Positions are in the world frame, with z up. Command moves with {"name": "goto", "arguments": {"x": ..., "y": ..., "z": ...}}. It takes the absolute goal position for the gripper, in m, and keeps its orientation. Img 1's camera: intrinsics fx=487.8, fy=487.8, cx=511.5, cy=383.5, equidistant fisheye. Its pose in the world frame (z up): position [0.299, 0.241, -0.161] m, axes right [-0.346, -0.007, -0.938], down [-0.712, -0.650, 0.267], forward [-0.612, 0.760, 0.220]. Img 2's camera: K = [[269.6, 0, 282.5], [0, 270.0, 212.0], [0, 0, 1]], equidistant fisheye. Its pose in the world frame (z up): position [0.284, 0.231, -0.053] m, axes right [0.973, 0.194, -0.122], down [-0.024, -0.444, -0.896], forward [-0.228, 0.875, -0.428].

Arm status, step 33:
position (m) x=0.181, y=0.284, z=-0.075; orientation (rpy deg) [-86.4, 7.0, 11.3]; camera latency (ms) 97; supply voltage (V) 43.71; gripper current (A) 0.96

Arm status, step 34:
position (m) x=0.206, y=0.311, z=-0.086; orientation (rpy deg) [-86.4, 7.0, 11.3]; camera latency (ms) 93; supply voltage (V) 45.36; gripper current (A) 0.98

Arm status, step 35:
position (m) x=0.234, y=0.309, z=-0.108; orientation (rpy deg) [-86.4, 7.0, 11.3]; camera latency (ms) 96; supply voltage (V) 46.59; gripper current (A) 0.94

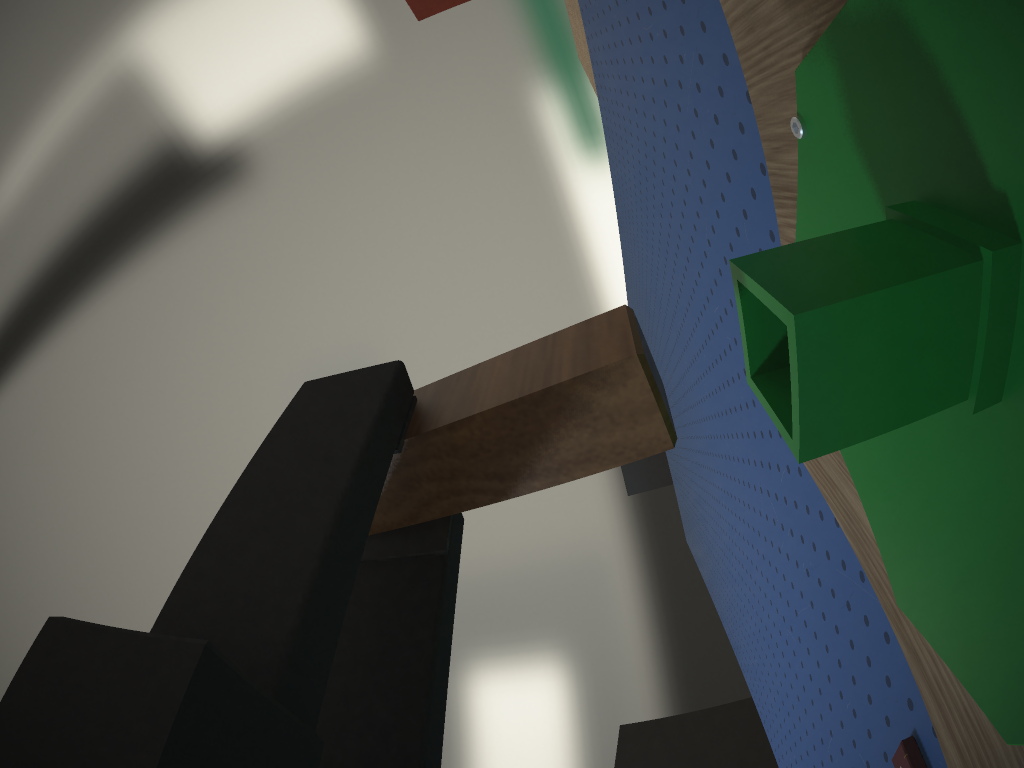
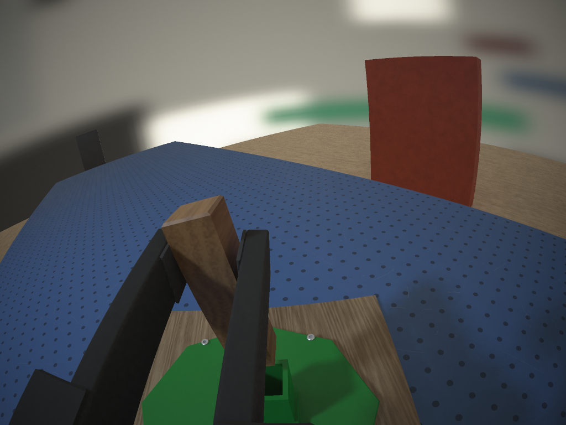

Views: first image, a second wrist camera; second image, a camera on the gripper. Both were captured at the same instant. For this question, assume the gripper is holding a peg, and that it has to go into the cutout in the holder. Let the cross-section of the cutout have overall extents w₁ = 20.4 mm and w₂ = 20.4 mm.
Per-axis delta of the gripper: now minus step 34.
x=0.028, y=-0.002, z=-0.022
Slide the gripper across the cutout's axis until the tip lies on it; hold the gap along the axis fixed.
{"name": "goto", "arguments": {"x": 0.235, "y": 0.304, "z": -0.108}}
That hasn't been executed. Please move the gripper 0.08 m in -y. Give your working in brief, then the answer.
Now at x=0.234, y=0.309, z=-0.108
Move by x=0.000, y=-0.080, z=0.000
x: 0.234 + 0.000 = 0.234
y: 0.309 - 0.080 = 0.229
z: -0.108 + 0.000 = -0.108
Final answer: {"name": "goto", "arguments": {"x": 0.234, "y": 0.229, "z": -0.108}}
